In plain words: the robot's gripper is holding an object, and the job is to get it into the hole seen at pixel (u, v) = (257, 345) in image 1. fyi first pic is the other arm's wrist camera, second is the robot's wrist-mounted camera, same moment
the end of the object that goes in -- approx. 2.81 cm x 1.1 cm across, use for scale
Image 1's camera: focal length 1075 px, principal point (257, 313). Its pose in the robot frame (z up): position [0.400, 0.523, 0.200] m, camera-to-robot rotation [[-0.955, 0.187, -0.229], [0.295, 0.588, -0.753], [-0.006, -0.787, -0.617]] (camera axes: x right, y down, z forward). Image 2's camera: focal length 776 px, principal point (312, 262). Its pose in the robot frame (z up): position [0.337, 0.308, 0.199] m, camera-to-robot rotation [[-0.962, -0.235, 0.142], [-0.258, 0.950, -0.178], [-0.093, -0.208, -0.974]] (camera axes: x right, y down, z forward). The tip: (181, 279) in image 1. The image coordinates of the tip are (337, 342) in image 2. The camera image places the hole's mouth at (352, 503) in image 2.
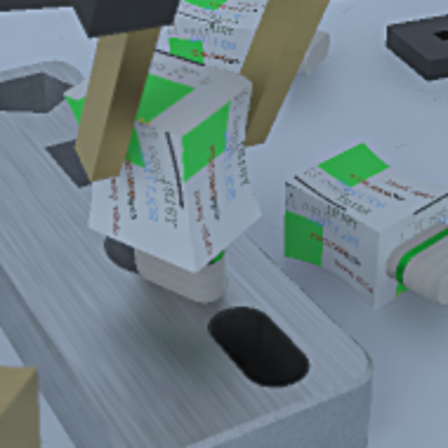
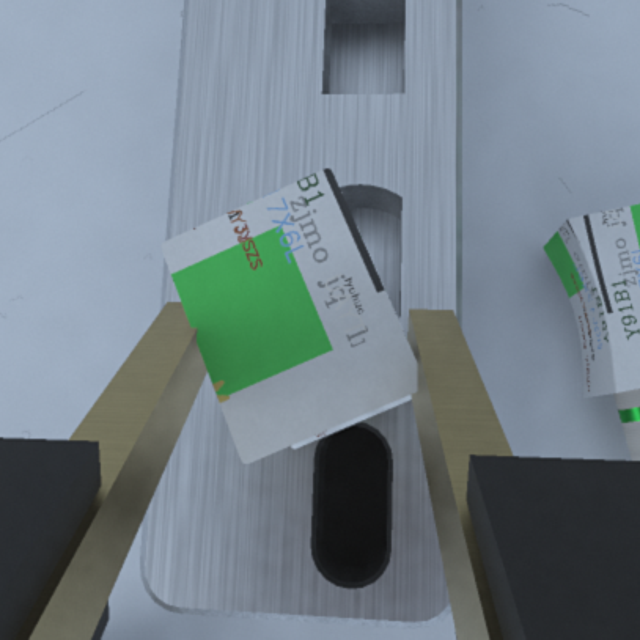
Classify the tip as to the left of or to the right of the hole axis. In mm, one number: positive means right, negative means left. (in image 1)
-19.1

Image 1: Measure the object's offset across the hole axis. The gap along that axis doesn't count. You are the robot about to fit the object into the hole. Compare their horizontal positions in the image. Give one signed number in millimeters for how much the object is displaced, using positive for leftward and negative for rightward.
+19.1 mm

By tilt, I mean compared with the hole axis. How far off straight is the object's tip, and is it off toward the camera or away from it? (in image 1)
3°, away from the camera

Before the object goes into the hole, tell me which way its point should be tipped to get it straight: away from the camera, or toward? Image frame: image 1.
Toward

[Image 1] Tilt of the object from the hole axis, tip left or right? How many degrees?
right, 2°

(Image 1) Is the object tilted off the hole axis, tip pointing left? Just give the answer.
no

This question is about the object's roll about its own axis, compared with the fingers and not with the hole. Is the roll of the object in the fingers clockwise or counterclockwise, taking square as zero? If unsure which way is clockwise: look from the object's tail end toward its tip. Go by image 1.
counterclockwise

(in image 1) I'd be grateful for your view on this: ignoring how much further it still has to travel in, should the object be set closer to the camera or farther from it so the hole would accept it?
closer

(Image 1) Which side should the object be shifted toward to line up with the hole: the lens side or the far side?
the lens side

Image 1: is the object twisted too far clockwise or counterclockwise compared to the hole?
counterclockwise

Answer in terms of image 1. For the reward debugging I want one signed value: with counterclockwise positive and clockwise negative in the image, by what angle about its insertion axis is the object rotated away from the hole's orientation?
25°
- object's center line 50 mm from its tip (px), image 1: (163, 118)
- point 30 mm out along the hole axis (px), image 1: (256, 246)
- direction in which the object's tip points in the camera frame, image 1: [0.04, 0.75, 0.66]
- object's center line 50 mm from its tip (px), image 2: (297, 318)
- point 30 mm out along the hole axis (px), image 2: (344, 519)
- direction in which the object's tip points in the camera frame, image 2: [0.16, 0.18, 0.97]
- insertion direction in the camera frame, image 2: [0.09, 0.21, 0.97]
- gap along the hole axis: 0.7 mm
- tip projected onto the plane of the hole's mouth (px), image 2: (337, 343)
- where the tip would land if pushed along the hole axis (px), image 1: (182, 281)

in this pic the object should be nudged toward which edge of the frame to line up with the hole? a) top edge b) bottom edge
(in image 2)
b

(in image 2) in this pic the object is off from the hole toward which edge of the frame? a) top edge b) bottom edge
a

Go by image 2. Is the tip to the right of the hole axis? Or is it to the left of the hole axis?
left

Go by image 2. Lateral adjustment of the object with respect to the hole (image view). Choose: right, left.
Right
